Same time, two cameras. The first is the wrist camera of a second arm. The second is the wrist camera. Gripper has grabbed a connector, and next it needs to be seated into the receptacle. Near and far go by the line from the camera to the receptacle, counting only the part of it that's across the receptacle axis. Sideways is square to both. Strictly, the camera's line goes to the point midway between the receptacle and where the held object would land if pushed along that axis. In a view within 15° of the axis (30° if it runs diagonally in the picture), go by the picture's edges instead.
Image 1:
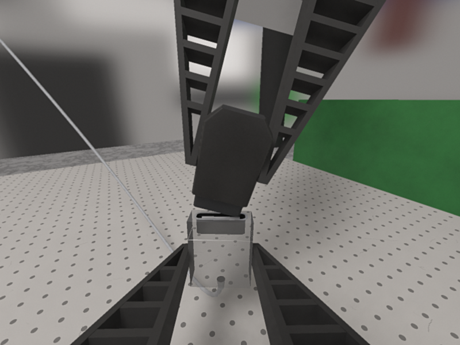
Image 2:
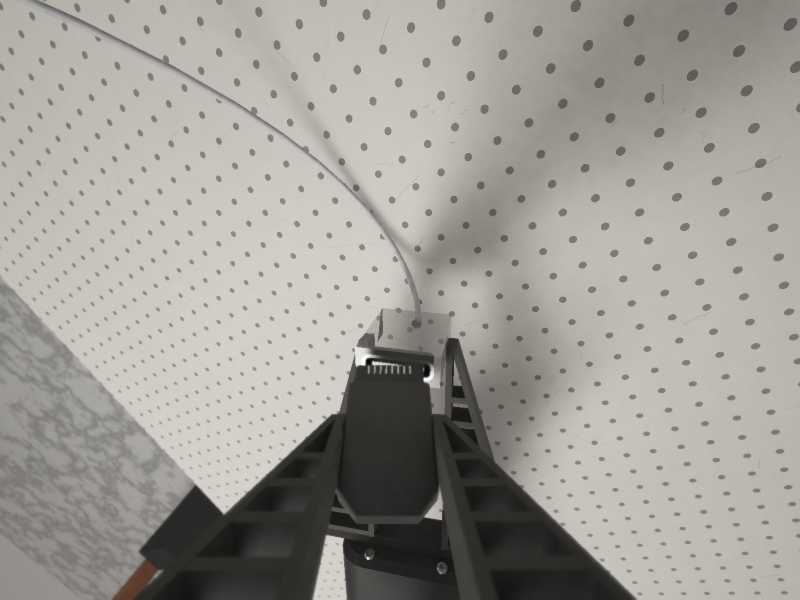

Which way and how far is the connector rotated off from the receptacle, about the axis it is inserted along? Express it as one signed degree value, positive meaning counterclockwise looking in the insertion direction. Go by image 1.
-3°
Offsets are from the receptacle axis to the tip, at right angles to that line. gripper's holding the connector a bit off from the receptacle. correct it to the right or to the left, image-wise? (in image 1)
to the right
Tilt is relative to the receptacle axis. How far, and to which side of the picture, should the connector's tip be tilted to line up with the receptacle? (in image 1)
12° to the right
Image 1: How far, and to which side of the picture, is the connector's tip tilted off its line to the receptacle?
12° to the left
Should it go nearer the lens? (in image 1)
Yes
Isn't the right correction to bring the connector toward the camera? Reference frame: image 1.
Yes
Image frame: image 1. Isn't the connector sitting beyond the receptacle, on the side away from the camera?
Yes
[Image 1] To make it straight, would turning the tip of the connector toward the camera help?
Yes
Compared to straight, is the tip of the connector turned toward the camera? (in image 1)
No
